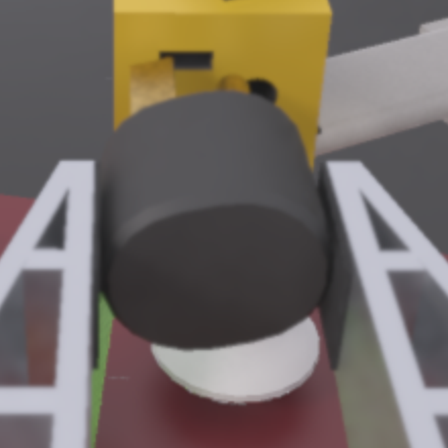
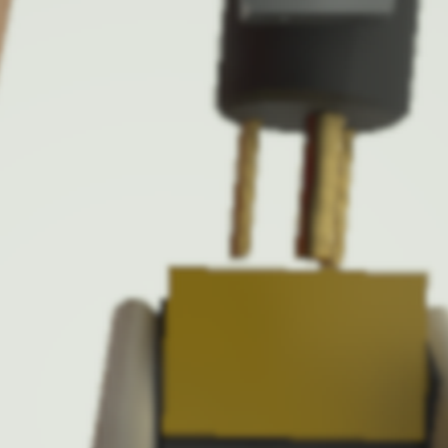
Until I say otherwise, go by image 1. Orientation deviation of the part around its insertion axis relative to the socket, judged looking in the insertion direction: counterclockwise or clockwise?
counterclockwise

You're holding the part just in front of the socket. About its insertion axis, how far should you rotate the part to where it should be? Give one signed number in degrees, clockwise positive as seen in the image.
+13°

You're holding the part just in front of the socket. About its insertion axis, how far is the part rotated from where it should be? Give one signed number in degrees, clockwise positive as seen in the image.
-13°

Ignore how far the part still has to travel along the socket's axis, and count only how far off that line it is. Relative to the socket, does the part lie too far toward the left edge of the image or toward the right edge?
It lies too far toward the left edge.

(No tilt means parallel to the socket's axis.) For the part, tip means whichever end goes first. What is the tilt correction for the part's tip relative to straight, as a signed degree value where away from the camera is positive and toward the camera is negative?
-3°

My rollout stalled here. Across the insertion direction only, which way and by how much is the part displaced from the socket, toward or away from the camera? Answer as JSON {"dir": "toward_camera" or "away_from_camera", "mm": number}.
{"dir": "toward_camera", "mm": 2.1}

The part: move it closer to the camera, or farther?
Farther
